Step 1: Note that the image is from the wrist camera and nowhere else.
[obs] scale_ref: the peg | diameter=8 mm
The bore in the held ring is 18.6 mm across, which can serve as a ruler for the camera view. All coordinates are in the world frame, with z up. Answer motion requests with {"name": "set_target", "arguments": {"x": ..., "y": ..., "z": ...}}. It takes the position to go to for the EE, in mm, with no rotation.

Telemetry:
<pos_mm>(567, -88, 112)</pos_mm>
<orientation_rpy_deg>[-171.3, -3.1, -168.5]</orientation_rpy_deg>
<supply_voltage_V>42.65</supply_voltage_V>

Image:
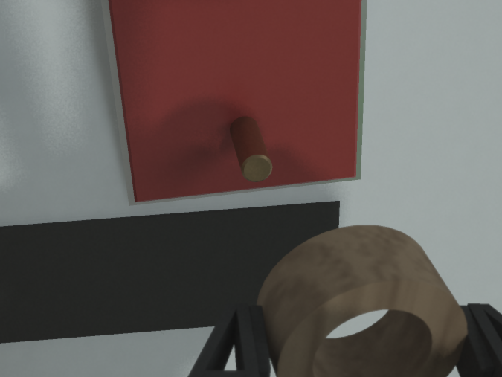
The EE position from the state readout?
(567, -88, 112)
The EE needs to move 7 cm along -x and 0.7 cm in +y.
{"name": "set_target", "arguments": {"x": 497, "y": -81, "z": 112}}
